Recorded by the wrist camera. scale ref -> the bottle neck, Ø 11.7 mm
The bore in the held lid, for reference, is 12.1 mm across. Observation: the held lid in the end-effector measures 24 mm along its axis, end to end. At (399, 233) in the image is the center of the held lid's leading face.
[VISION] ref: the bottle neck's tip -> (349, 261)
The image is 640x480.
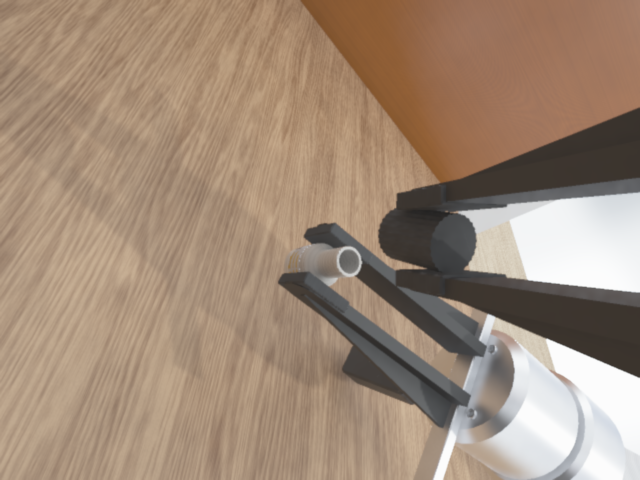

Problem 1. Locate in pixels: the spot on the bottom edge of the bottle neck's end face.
(351, 276)
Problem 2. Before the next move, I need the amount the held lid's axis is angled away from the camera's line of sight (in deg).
38.5 deg
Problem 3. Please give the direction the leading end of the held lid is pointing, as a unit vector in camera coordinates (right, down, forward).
[-0.46, -0.14, 0.88]
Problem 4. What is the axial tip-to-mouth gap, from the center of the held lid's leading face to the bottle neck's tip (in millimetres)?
30.4 mm
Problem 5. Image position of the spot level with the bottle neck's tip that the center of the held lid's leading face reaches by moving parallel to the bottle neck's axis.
(345, 244)
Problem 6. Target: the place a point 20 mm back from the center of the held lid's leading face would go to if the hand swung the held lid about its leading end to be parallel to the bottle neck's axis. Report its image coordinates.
(446, 224)
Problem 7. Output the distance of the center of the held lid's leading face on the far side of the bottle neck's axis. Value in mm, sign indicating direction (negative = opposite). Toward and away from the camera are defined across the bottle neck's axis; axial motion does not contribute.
-0.2
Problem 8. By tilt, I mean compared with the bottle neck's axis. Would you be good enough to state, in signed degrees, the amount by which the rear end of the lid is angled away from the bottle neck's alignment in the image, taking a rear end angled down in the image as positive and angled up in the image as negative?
+14.2°
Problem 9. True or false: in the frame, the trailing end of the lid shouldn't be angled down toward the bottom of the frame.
True
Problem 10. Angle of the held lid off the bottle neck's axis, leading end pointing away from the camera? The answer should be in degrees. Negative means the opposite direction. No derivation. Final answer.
5.9
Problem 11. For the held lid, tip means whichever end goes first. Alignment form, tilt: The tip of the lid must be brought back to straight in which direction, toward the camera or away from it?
The tip must be brought back 5.9° toward the camera.
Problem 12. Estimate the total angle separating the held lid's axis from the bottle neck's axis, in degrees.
15.4 deg
